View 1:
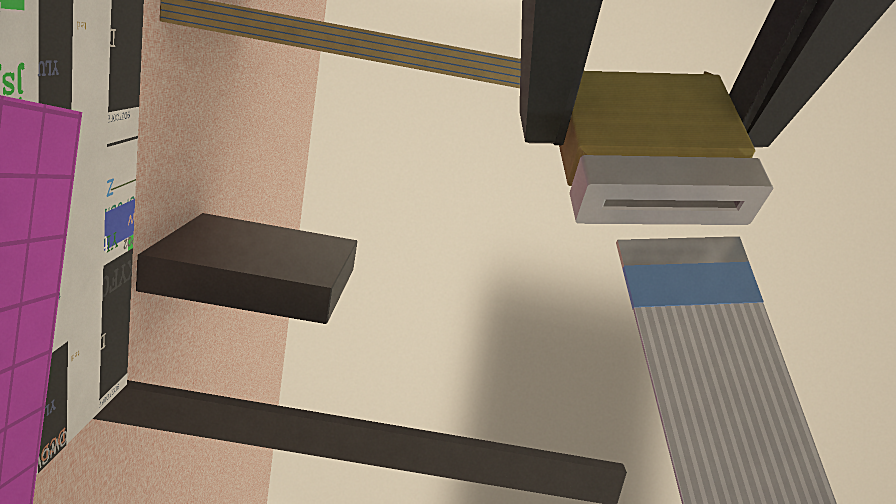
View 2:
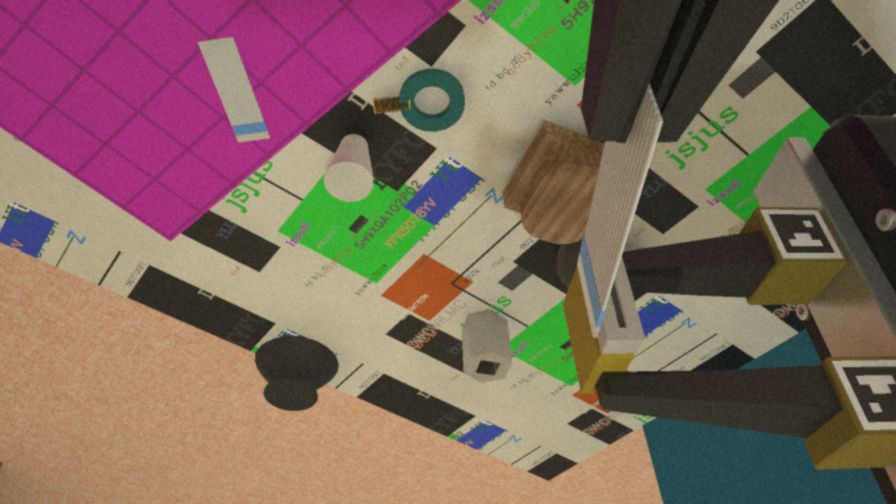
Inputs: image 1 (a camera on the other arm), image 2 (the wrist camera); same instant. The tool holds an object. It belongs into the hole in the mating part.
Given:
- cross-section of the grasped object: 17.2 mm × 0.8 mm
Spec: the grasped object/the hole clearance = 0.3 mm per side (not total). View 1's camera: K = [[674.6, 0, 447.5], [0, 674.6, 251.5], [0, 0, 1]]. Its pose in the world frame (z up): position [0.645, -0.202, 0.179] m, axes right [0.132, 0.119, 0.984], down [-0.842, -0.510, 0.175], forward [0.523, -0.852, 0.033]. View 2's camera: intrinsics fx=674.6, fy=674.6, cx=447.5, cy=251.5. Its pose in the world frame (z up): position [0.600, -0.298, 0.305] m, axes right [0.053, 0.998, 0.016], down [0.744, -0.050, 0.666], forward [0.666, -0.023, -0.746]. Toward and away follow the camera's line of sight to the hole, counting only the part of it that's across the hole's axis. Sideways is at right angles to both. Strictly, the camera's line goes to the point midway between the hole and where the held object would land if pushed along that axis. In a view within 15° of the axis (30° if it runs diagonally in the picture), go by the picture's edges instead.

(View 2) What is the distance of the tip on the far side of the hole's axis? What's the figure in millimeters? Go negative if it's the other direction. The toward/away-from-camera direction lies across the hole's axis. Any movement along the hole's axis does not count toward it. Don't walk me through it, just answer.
-5.5
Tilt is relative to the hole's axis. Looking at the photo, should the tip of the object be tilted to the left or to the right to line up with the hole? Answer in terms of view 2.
To the left.
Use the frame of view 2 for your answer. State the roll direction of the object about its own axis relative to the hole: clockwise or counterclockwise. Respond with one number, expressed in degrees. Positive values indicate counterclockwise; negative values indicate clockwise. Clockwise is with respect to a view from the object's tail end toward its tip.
0
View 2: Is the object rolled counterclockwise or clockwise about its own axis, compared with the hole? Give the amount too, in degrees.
0°
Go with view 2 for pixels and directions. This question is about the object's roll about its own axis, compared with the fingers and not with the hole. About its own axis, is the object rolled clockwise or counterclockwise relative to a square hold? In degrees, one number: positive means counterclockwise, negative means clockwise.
0
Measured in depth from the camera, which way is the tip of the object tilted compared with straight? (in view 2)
Away from the camera
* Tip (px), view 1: [678, 239]
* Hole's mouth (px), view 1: [672, 205]
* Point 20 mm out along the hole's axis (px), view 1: [719, 341]
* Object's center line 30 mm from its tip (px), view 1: [748, 465]
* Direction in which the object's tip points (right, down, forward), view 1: [-0.08, -0.85, 0.52]
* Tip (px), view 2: [586, 299]
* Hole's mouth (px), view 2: [613, 289]
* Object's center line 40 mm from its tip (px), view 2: [623, 159]
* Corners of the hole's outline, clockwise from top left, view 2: [601, 255], [607, 255], [626, 326], [619, 326]
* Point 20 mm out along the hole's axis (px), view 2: [643, 225]
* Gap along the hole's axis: 0.5 mm
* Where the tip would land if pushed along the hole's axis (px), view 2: [586, 301]
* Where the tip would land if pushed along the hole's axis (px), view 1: [677, 236]
